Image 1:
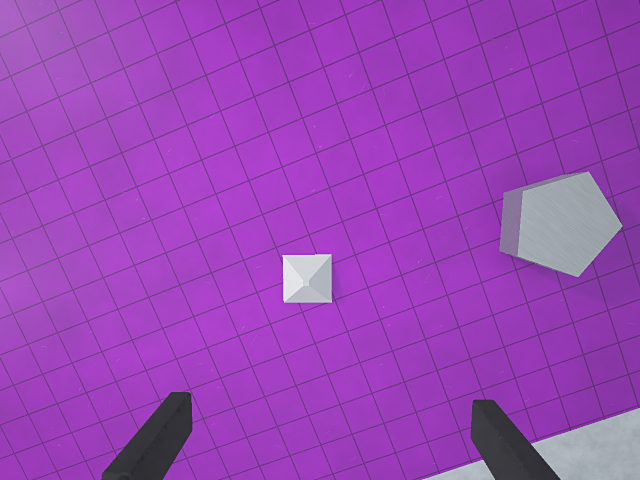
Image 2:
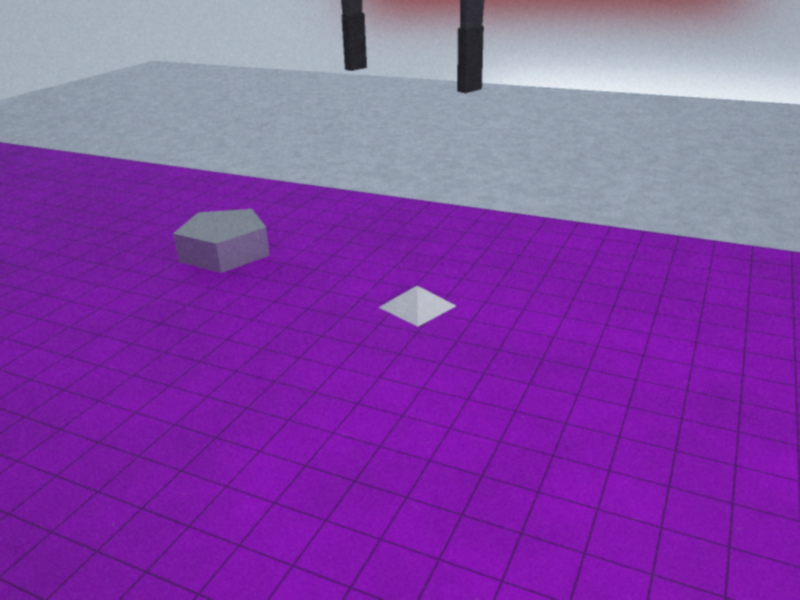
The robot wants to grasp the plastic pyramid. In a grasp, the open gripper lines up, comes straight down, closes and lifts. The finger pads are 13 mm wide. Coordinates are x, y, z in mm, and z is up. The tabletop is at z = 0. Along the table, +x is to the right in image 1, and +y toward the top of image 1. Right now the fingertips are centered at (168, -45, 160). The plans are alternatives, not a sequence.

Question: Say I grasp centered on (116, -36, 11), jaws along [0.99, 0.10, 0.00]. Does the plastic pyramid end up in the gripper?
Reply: No

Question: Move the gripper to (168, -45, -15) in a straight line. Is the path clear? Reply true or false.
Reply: false

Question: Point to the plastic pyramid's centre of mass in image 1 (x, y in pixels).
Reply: (307, 279)
